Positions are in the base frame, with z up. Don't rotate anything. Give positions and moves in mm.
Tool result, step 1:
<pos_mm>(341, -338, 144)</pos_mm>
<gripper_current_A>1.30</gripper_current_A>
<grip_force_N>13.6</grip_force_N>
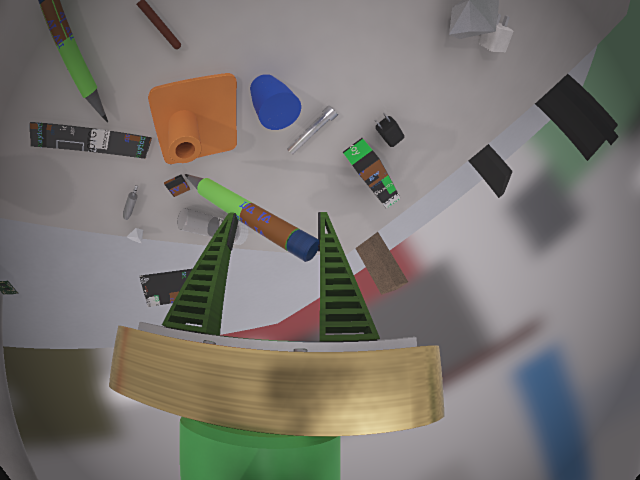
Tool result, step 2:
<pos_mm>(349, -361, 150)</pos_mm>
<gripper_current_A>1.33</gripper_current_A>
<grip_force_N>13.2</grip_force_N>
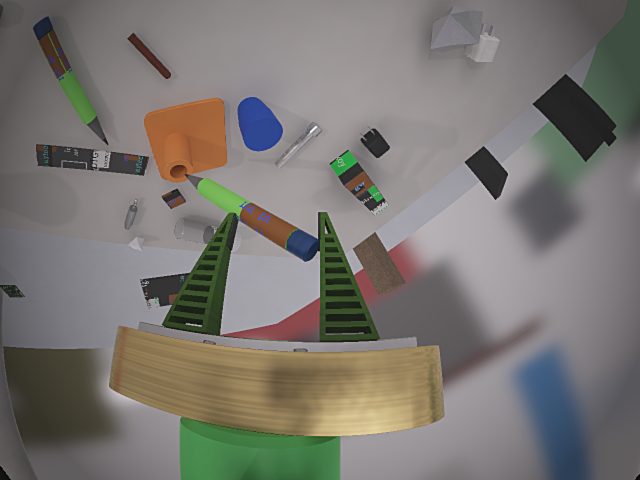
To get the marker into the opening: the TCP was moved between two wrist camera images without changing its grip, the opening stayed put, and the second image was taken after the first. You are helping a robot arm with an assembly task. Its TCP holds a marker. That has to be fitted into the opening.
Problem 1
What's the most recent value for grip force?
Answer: 13.2 N
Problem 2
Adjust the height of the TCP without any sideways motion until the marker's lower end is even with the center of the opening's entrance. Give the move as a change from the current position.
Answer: (0, 0, -7)
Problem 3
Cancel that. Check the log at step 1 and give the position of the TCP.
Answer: (341, -338, 144)
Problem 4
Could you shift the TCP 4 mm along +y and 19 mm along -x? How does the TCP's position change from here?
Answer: (-19, 4, 0)
